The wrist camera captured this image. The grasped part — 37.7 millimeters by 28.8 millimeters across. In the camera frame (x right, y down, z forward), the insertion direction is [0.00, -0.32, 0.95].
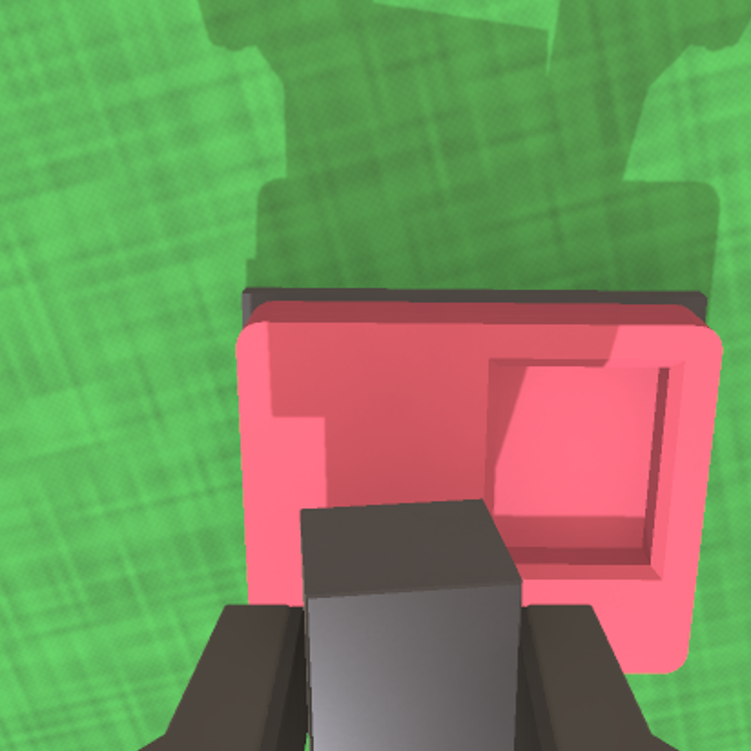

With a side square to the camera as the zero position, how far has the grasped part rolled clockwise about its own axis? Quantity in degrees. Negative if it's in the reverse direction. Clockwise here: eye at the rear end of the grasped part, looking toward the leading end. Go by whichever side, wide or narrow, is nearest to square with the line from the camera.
10.8
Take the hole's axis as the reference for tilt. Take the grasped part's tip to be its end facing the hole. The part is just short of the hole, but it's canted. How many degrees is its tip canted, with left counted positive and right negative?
+7.5°
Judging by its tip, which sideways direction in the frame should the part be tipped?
Right
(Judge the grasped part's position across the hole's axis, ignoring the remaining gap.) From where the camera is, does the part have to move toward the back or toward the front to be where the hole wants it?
front
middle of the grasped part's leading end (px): [392, 608]
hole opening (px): [579, 473]
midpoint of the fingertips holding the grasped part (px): [408, 666]
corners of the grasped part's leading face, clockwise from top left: [299, 508], [482, 497], [477, 700], [307, 714]
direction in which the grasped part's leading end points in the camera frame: [-0.13, -0.31, 0.94]
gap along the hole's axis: 20.4 mm
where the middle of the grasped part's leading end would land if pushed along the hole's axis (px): [394, 549]
